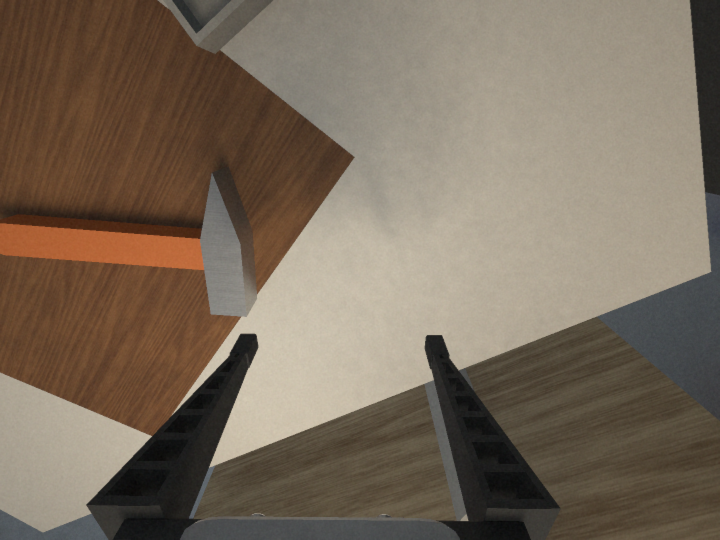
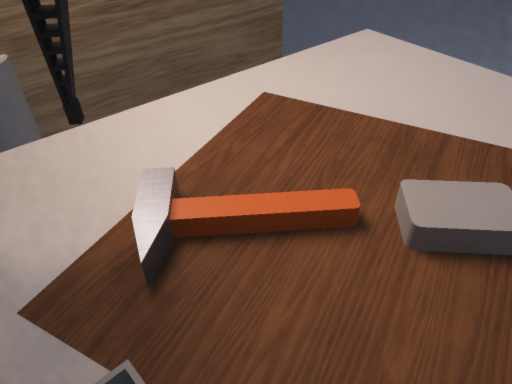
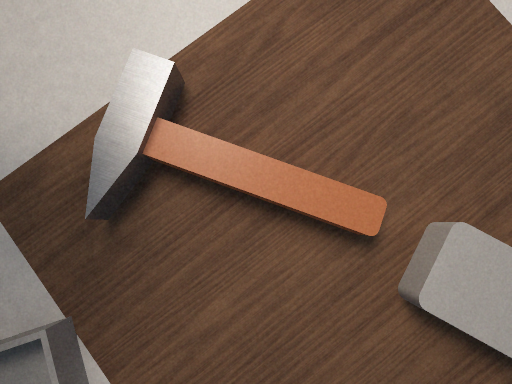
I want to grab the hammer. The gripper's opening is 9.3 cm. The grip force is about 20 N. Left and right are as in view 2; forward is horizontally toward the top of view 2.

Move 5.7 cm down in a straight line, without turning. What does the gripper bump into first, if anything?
Nothing
